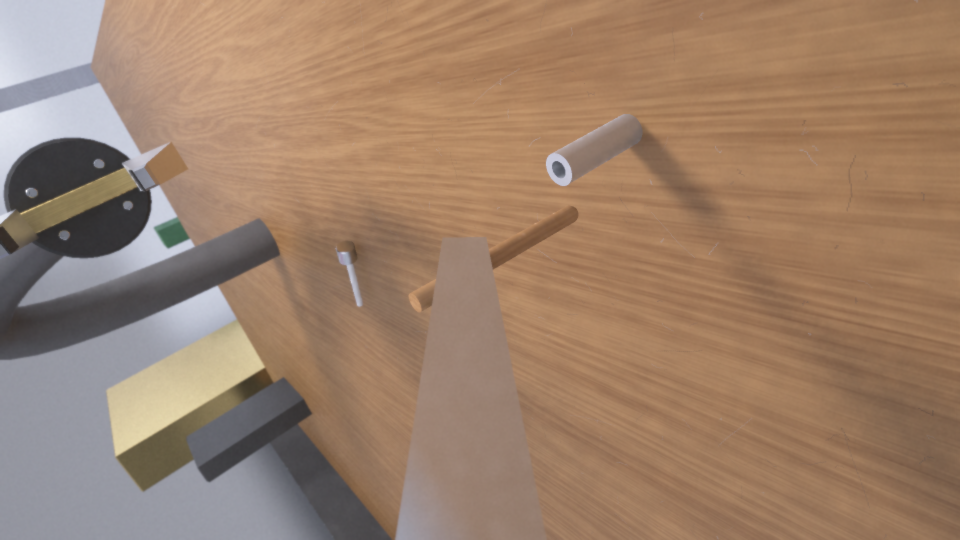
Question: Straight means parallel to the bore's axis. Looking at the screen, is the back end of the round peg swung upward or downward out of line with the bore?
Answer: upward

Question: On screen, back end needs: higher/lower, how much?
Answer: Lower, 2°

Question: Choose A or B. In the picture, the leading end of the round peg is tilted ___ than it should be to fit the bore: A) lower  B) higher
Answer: A

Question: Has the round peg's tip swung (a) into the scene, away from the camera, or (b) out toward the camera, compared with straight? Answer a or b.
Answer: a

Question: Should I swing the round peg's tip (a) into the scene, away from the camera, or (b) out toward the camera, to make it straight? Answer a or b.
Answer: b

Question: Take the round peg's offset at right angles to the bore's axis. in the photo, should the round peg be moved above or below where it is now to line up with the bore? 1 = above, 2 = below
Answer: 1

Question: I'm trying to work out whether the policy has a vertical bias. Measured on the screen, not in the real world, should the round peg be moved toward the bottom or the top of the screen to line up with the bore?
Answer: Top

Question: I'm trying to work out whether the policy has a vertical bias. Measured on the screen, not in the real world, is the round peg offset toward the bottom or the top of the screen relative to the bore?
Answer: Bottom
